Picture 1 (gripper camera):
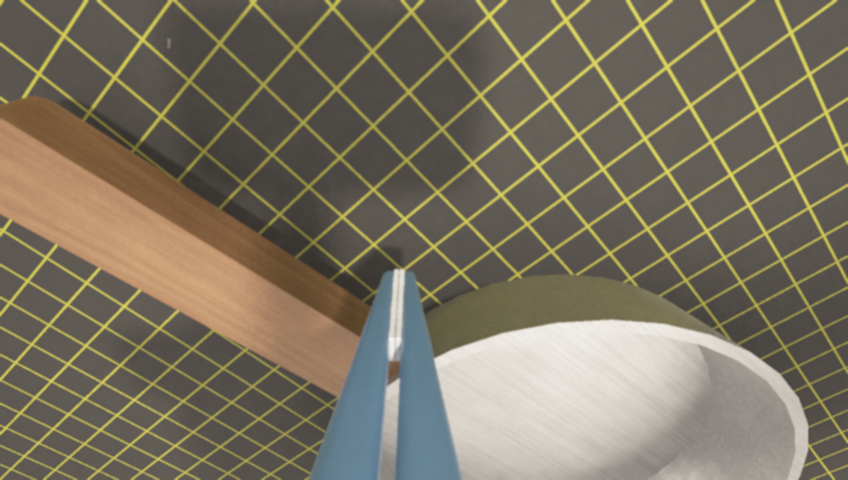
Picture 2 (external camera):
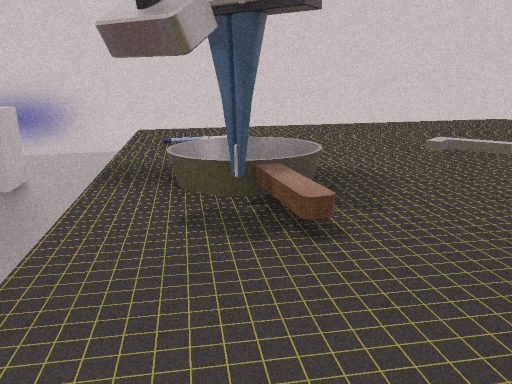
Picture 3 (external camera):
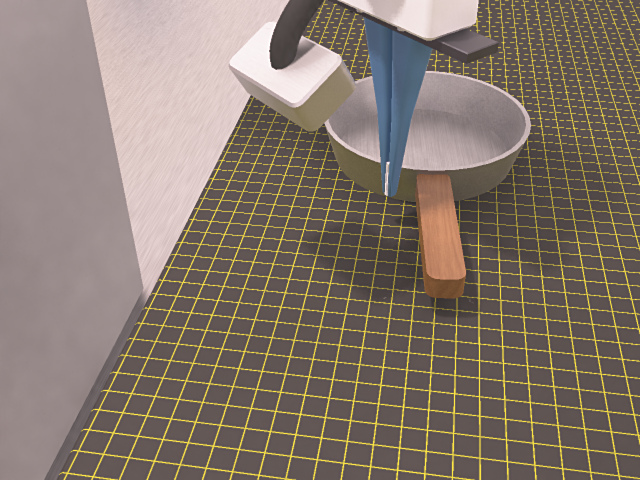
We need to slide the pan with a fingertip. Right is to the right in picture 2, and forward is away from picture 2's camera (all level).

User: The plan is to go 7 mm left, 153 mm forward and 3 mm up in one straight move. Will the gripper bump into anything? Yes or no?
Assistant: Yes
